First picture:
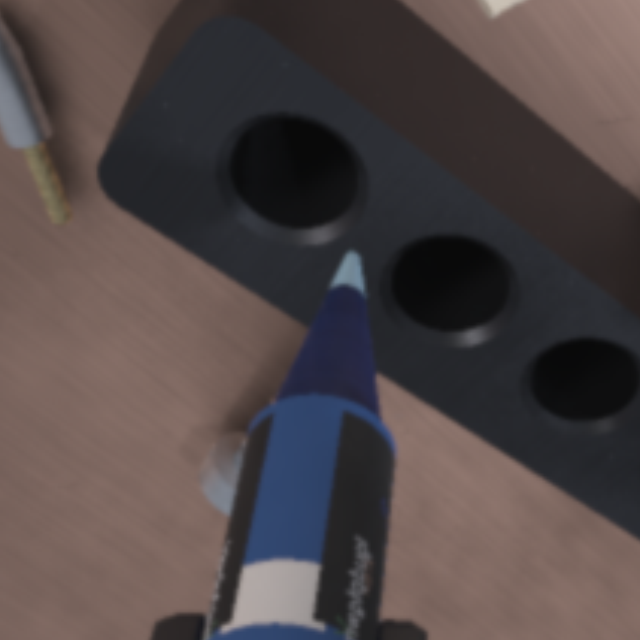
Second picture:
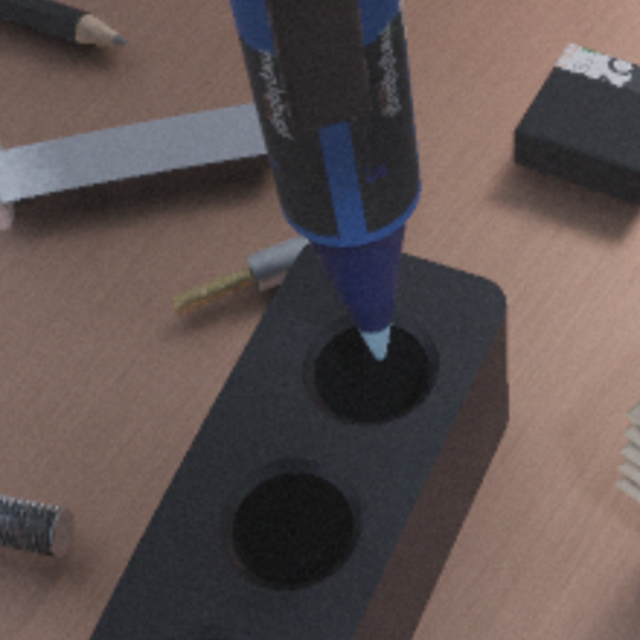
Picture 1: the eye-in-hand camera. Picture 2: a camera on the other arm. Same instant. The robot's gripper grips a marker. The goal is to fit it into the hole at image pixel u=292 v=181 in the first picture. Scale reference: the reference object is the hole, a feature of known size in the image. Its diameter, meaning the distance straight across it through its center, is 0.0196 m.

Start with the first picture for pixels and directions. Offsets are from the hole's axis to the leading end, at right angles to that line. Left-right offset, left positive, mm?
-10.5 mm
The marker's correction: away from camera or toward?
Away from the camera.
